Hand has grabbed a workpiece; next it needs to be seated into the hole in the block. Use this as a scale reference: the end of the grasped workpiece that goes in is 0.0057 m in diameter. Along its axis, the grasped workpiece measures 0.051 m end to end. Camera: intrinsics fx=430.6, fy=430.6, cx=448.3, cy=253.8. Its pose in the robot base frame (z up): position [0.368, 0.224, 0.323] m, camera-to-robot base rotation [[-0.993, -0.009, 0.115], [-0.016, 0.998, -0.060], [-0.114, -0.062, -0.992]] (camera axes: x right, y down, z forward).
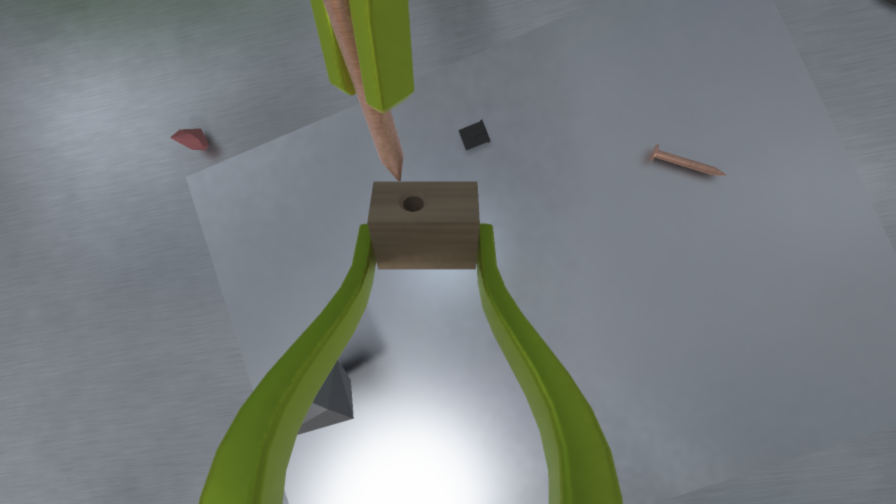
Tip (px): (399, 179)
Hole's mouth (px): (413, 201)
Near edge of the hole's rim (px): (414, 209)
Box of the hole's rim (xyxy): [402, 193, 423, 209]
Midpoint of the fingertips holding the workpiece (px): (372, 94)
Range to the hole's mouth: 12.2 cm
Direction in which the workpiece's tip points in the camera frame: [0.11, 0.49, 0.87]
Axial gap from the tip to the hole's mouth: 11 mm
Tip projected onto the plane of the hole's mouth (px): (402, 209)
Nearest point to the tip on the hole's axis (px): (410, 171)
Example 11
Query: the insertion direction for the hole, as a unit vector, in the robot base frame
[0.09, 0.55, -0.83]
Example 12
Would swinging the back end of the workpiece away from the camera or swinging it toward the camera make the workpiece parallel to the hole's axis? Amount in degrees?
Away, 7°
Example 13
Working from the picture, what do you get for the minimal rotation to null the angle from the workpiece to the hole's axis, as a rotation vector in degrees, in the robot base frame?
[8, -5, -3]
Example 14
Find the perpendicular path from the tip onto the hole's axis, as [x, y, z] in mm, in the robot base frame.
[-2.4, -2.6, -2.0]
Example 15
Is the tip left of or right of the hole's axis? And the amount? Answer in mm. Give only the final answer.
Left, 3 mm
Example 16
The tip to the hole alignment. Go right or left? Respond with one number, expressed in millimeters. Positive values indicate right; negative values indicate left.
3
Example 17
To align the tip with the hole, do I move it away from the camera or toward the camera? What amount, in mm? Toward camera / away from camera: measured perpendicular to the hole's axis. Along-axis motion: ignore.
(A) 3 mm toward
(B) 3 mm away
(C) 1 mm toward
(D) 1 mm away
B
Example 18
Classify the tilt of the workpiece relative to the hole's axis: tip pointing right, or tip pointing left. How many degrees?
Right, 7°
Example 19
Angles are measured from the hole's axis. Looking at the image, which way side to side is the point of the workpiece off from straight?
Right
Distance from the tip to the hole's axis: 4 mm
